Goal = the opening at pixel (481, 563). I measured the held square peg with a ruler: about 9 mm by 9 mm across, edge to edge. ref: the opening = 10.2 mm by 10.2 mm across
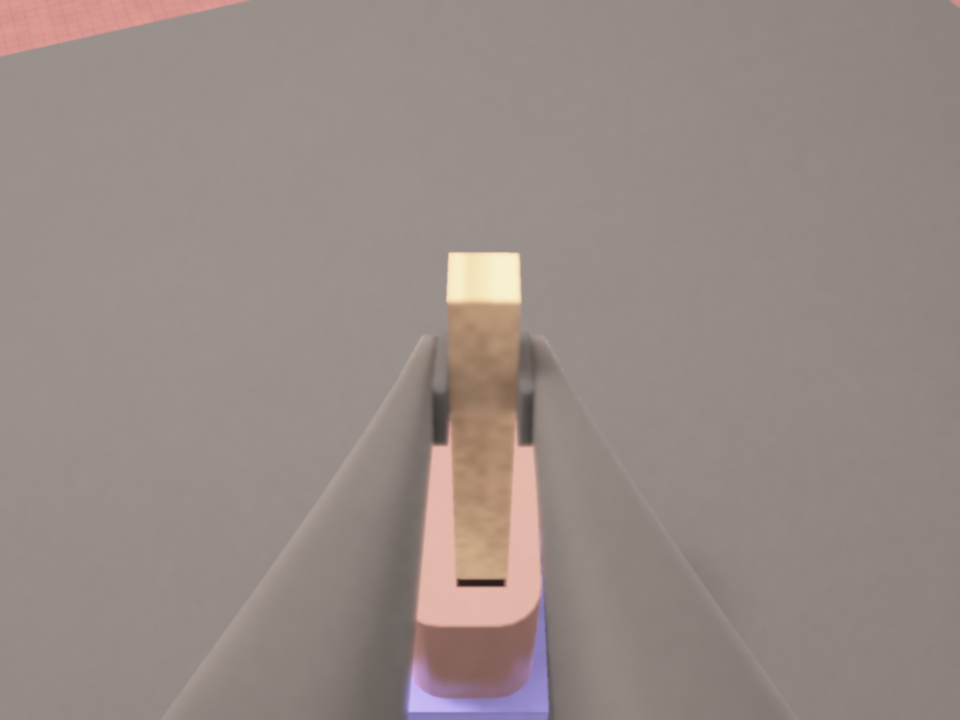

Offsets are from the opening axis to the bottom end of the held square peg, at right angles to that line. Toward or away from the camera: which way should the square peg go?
Away from the camera
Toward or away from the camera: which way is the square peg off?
Toward the camera
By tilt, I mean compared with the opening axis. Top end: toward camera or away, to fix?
toward
